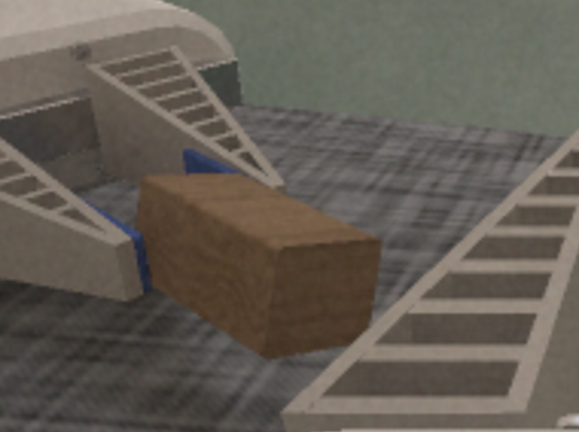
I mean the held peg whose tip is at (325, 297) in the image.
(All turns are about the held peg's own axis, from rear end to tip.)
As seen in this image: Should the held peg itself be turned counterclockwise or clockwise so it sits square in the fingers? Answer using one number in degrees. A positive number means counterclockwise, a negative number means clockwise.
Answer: +17
